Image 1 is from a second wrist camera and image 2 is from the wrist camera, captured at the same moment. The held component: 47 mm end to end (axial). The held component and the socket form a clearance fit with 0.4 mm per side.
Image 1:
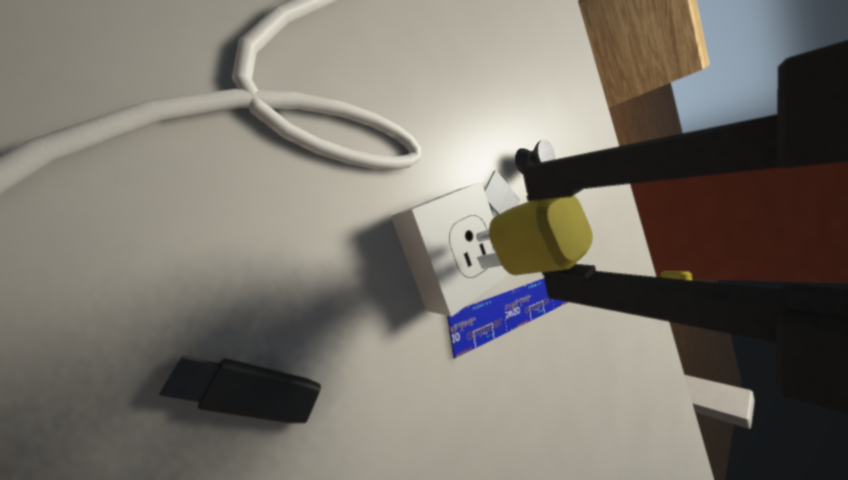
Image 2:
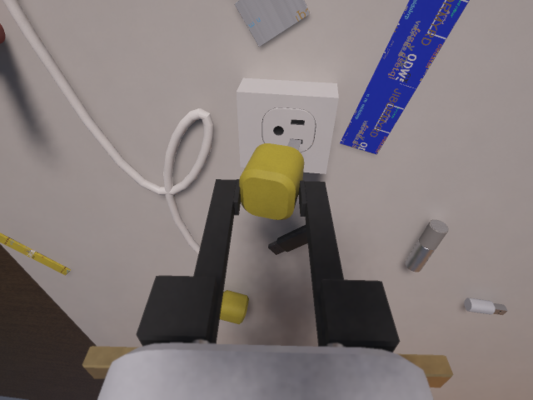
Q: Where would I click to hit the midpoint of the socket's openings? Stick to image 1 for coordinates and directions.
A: (472, 246)
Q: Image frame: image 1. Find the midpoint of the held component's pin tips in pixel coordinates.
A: (483, 248)
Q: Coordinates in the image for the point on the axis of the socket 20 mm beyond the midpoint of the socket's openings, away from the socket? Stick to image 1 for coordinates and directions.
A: (501, 243)
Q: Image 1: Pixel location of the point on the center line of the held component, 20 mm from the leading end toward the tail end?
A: (515, 240)
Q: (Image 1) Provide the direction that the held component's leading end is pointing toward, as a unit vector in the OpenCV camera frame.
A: [-0.52, 0.20, 0.83]
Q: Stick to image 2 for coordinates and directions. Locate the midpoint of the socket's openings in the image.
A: (288, 131)
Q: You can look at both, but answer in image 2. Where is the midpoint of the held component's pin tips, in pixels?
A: (286, 148)
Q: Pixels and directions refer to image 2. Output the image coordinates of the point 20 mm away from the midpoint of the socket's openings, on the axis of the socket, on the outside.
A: (285, 149)
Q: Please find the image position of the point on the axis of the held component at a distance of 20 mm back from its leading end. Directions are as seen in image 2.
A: (278, 168)
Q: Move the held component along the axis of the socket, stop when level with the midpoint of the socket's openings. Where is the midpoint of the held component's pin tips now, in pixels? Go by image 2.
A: (287, 138)
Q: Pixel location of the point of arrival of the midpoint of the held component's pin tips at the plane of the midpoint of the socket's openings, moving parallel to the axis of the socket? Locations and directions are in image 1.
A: (466, 249)
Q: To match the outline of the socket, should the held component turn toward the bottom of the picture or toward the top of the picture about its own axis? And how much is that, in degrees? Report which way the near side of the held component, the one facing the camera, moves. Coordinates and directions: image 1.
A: 0 degrees
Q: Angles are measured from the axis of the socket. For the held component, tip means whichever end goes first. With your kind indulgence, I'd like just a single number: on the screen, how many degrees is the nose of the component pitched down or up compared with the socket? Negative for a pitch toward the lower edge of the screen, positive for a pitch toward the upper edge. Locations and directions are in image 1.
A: -8°
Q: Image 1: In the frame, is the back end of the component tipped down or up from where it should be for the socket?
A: up
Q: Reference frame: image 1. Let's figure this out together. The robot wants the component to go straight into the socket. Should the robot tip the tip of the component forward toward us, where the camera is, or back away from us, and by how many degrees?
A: Forward toward us, 2 degrees.
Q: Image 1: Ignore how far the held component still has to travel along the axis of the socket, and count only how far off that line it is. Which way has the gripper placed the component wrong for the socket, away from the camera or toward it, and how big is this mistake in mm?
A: Toward the camera, 4.3 mm.
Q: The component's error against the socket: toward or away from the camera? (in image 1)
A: Toward
